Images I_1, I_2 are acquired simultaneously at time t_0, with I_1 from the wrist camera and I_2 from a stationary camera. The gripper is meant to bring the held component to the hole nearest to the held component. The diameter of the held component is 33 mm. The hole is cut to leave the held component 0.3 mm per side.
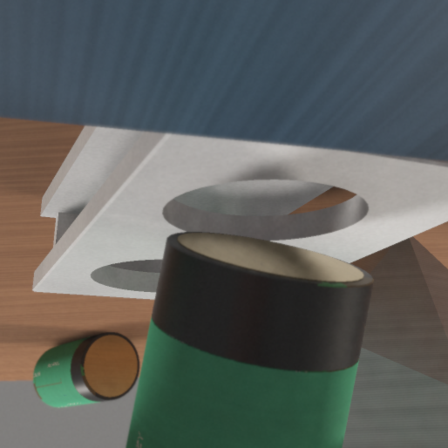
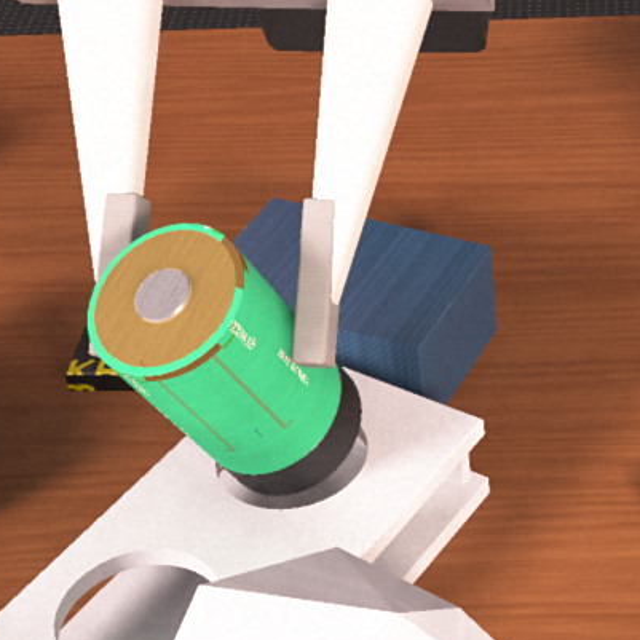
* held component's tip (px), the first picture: (270, 255)
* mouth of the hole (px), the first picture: (265, 214)
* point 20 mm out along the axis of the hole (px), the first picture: (268, 340)
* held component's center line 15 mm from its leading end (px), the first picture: (252, 349)
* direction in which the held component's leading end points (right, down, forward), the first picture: [0.19, -0.98, 0.02]
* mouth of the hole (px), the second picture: (292, 454)
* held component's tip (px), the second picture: (292, 425)
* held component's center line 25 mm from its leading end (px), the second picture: (243, 377)
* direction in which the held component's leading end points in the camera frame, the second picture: [0.28, 0.52, 0.81]
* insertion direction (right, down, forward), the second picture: [0.04, 0.82, 0.57]
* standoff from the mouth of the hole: 7 mm
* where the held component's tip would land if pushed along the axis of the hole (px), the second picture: (296, 449)
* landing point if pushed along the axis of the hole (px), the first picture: (269, 211)
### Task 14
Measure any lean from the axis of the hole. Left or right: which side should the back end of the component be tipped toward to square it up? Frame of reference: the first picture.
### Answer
Right
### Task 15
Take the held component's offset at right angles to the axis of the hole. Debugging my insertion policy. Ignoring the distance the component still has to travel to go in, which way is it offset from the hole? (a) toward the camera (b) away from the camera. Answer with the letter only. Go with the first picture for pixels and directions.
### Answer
a
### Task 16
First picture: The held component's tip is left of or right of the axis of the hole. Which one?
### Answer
right
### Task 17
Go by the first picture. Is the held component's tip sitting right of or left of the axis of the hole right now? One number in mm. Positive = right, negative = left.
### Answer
+1
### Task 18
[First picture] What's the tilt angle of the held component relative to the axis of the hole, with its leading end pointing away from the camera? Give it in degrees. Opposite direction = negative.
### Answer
-23
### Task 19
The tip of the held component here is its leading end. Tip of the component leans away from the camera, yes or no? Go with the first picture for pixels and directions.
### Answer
No
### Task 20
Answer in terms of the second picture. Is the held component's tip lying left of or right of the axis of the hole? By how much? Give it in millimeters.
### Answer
1 mm right
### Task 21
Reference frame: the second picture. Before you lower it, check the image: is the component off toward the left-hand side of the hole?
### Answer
No
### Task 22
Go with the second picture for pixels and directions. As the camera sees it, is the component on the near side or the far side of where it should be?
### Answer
the far side
